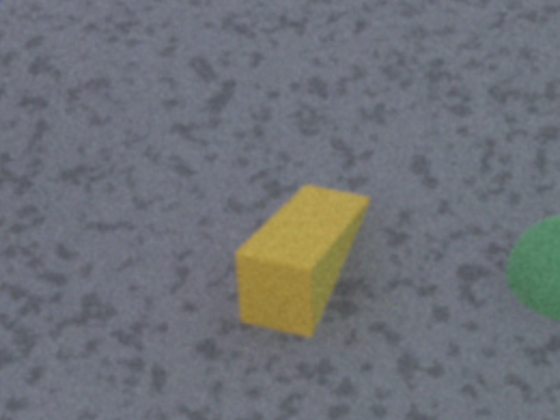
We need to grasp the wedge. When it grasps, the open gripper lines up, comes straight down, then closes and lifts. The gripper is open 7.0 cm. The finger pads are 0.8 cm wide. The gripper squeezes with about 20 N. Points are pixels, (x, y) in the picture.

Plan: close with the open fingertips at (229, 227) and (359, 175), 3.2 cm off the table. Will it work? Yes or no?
No
